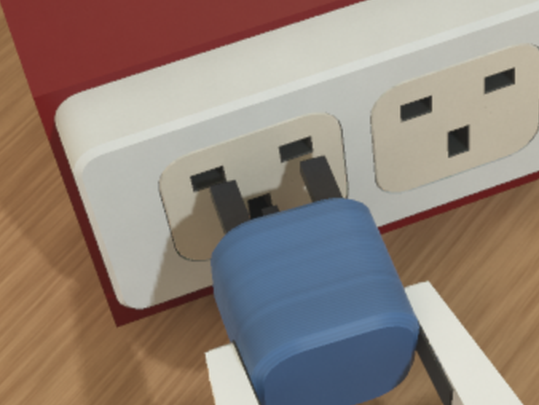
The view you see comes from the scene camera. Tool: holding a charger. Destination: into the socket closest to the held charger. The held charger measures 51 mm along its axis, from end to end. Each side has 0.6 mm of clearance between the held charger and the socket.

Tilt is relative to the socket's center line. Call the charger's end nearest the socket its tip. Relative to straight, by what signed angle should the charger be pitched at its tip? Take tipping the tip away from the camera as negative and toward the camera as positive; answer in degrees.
-5.9°
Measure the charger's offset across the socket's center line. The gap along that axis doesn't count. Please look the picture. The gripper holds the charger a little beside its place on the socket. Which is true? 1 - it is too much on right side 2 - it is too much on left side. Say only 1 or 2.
1
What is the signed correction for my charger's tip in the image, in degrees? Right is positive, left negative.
-2.8°
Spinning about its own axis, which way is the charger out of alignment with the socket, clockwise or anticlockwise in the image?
It's out clockwise.
